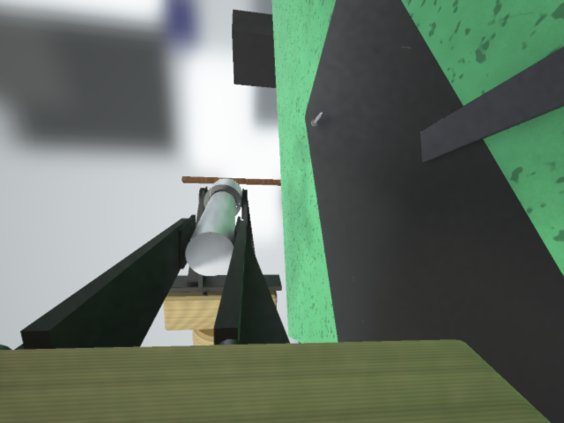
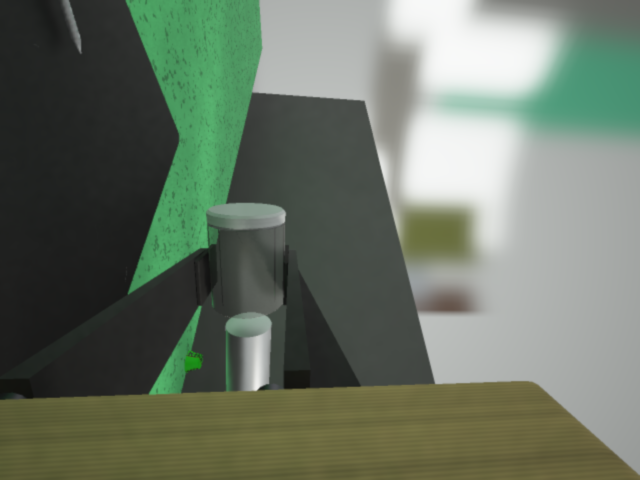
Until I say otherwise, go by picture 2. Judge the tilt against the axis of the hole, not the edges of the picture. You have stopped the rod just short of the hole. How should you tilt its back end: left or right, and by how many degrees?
Right, 2°
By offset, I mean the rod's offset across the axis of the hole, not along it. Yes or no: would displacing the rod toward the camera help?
Yes
